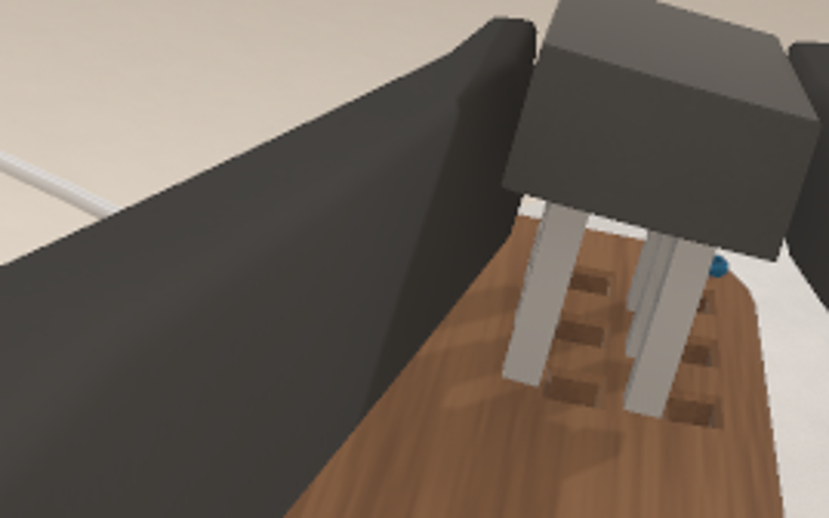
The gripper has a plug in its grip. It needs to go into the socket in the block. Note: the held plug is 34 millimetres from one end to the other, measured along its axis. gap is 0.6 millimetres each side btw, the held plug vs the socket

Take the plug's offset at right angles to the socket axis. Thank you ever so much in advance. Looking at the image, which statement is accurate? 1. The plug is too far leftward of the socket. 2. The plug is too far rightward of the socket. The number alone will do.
1
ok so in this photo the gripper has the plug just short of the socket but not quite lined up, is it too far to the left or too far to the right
too far to the left
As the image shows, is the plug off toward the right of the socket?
No
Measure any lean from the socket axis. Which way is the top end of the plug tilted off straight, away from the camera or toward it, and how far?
Away from the camera, 5 degrees
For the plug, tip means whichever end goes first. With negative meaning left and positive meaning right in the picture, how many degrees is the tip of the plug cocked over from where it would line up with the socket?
-5°
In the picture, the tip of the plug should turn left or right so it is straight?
right
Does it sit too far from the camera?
No.
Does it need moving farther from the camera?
Yes.
